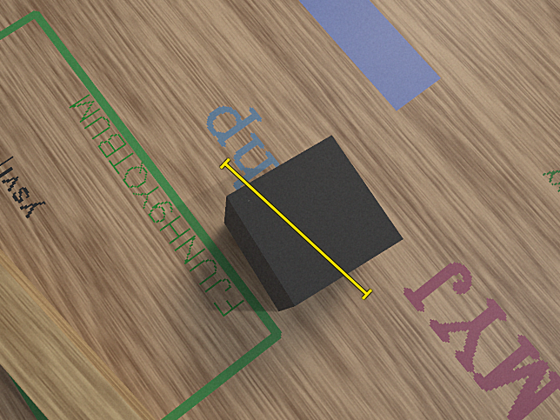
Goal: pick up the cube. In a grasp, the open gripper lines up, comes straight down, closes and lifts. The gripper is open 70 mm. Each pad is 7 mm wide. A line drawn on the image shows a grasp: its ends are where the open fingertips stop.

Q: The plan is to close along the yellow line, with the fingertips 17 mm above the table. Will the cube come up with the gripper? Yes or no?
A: Yes
